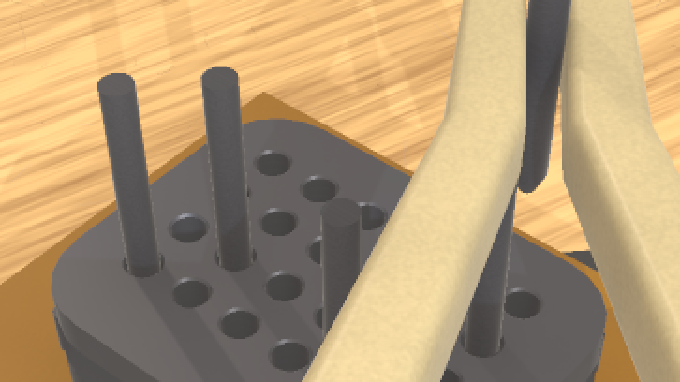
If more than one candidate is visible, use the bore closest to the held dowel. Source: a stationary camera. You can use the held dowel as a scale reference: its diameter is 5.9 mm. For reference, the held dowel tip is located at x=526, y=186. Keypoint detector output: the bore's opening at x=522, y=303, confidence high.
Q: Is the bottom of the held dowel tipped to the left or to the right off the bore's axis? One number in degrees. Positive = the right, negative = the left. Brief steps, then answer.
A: Bottom at x=526, y=186
30 mm back along its center line: x=545, y=34
If it were straight, that would be at x=545, y=28
The difference has a component of 1.5 px to the right
At about 7.05 px/mm, that's 1.5 / 7.05 = 0.2 mm
Its back end leans asin(0.2 / 30) = 0° that way
So: 0

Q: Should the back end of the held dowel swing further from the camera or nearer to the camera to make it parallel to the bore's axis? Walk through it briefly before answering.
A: If it were straight, the held dowel would be seen about 48° from end-on
It's seen about 46° from end-on
Its back end leans 48 - 46 = 2° nearer to the camera, so its bottom points further from the camera
So: Further
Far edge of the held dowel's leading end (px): x=527, y=180
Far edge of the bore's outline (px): x=523, y=289
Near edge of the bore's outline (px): x=520, y=316
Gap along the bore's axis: 25.8 mm
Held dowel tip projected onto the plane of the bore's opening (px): x=513, y=299
